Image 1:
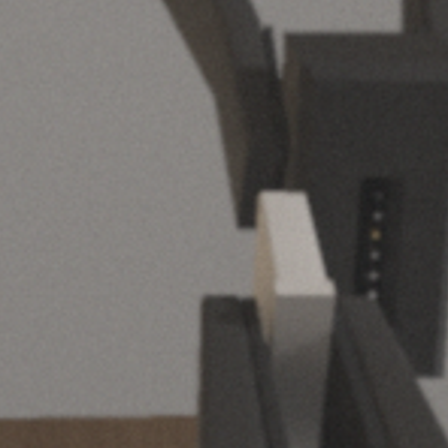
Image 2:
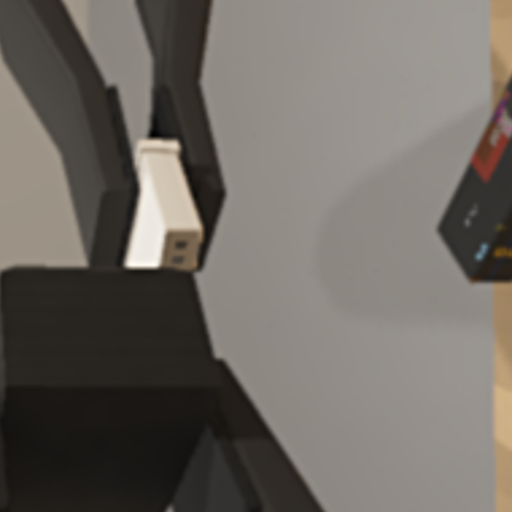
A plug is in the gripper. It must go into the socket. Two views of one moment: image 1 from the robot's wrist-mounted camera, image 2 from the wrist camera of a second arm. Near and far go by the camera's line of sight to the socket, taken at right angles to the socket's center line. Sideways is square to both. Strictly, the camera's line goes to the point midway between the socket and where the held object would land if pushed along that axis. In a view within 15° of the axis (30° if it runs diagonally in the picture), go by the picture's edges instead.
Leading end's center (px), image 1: (274, 280)
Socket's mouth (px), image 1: (377, 271)
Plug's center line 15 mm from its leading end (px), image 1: (291, 372)
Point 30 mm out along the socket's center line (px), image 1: (446, 417)
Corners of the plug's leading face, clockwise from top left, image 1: (259, 191), (304, 192), (289, 364), (247, 363)
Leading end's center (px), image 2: (170, 297)
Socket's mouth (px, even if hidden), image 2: (67, 379)
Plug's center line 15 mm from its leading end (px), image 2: (150, 225)
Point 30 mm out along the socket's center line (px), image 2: (47, 207)
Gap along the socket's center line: 1.0 cm
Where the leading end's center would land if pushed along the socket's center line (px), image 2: (185, 364)
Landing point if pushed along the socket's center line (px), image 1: (263, 240)
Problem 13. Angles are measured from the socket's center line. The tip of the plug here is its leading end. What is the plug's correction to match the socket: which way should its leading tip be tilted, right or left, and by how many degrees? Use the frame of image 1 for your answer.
Left, 4.5 degrees
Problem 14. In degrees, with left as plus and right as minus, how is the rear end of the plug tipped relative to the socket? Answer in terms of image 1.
+4.5°
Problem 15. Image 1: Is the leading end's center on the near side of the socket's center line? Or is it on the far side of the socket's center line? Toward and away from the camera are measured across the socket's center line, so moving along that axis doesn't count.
Near side
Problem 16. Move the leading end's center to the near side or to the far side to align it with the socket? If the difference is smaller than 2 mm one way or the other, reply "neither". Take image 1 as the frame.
Far side
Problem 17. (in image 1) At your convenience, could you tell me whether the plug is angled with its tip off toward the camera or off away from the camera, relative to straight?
Toward
